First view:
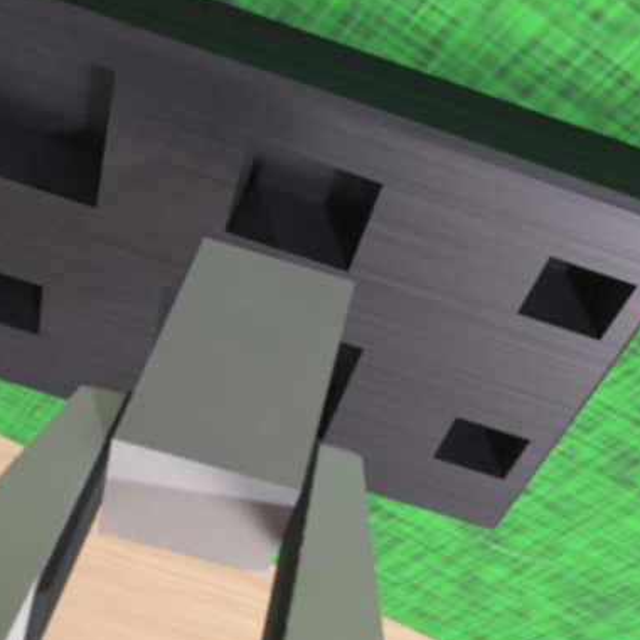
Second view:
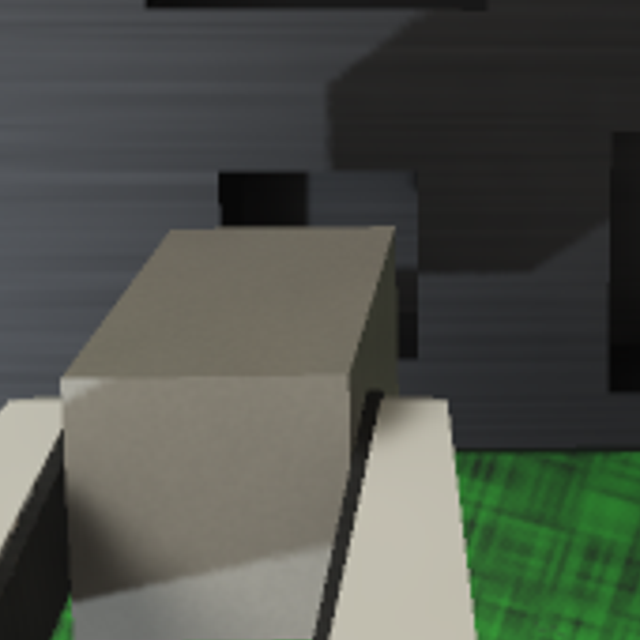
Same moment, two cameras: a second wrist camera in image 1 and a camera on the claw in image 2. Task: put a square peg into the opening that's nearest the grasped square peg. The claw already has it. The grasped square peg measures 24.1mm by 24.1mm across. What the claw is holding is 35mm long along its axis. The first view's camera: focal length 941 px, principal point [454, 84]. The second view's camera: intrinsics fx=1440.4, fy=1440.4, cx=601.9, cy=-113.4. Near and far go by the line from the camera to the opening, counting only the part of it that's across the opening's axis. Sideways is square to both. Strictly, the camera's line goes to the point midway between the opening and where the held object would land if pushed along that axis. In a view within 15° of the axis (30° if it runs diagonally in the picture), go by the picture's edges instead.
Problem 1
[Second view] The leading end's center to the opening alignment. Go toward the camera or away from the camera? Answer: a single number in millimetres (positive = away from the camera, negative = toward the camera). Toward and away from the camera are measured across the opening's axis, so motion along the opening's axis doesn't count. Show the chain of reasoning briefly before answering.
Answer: The second view: leading end at [286, 333], opening at [319, 265]
The first view: leading end at [266, 307], opening at [301, 208]
Let g be the gap along the axis, d the offset away from the second view's camera, and s the offset to the right in the second view
s ≈ -0.7 mm
In the second view it looks 7.9 mm out along the axis: 0.39 g + 0.92 d = 7.9
In the first view it looks 16.8 mm out along the axis: 0.72 g - 0.66 d - 0.23 s = 16.8
Solving: g = 22.3 mm, d = -0.9 mm
Answer: 0.9
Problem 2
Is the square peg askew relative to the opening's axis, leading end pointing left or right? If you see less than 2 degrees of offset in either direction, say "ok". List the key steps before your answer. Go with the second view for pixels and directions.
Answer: Leading end at [286, 333]
30 mm back along its center line: [223, 479]
If it were straight, that would be at [229, 478]
The difference has a component of 4.8 px left
At about 11.31 px/mm, that's 4.8 / 11.31 = 0.4 mm
Its rear end leans asin(0.4 / 30) = 1° that way, so its leading end points right
Answer: ok
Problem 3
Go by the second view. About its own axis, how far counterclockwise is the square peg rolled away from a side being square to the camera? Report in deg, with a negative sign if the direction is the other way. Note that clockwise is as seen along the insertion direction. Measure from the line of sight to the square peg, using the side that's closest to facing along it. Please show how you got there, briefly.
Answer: Across its leading end, its midline runs from [175, 335] to [397, 332]
Square to the camera, that would run from [183, 292] to [388, 374]
So it's rolled about 24° counterclockwise
Answer: 24
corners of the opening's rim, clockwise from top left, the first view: [248, 138], [383, 183], [348, 272], [224, 231]
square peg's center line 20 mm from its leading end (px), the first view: [228, 414]
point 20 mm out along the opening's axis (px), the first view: [269, 292]
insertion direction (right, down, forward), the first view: [0.13, -0.58, 0.81]
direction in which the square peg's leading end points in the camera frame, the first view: [0.11, -0.58, 0.81]
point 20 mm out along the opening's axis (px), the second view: [293, 334]
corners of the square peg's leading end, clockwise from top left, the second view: [171, 229], [395, 226], [399, 436], [179, 439]
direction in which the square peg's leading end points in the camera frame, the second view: [-0.03, -0.12, 0.99]
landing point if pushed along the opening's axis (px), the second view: [316, 257]
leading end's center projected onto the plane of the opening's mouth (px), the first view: [301, 213]
